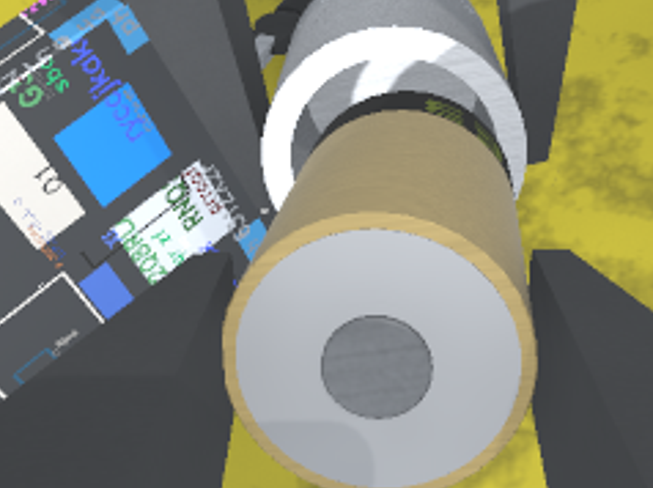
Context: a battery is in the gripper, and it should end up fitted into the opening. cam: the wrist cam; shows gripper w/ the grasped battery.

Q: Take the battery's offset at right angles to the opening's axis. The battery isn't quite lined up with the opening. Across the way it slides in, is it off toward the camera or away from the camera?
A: away
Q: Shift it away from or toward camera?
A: Toward
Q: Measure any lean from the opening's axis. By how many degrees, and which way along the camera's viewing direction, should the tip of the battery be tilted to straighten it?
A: 5.1° toward the camera
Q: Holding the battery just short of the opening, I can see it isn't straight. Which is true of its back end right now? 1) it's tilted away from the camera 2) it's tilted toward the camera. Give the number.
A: 2
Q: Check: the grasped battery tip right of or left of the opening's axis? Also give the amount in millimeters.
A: Right, 1.8 mm
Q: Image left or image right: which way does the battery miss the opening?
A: Image right
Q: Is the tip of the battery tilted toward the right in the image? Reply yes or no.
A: yes
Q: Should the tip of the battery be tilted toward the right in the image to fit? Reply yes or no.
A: no
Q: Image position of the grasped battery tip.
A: (407, 193)
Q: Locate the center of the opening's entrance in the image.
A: (394, 158)
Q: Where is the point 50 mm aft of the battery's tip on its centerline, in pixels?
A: (384, 321)
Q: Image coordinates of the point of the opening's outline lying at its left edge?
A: (291, 165)
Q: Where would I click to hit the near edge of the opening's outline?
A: (388, 56)
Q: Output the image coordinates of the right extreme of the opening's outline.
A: (498, 152)
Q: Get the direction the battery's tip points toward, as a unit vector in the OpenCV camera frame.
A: [0.06, -0.34, 0.94]
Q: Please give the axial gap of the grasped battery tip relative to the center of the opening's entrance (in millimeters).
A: 12.2 mm
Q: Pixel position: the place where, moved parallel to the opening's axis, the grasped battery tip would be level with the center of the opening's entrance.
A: (405, 166)
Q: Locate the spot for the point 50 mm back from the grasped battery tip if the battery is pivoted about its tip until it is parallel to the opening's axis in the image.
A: (419, 354)
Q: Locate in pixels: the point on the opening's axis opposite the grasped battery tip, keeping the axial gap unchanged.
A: (395, 185)
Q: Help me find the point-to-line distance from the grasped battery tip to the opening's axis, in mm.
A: 2.3 mm
